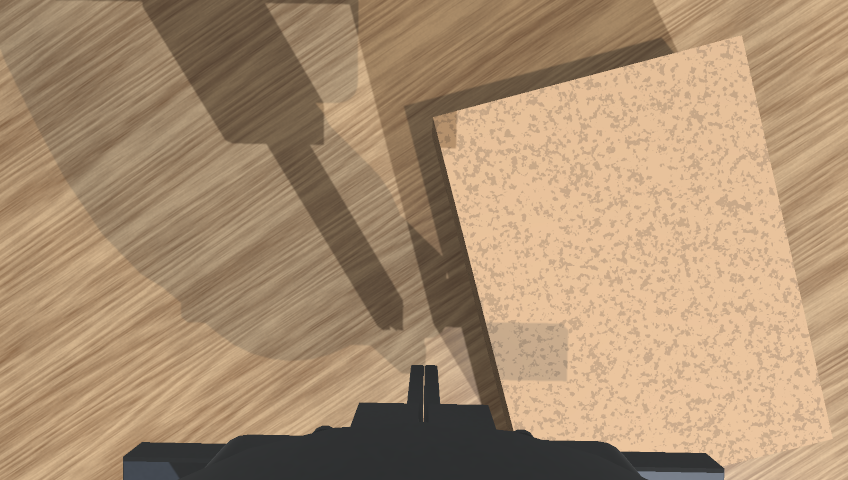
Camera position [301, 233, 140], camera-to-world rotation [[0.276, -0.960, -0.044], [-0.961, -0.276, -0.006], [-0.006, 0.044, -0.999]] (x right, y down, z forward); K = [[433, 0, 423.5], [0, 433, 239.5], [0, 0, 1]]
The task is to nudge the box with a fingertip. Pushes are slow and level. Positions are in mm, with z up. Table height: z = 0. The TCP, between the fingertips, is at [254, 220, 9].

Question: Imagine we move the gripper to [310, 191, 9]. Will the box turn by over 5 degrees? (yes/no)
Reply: yes
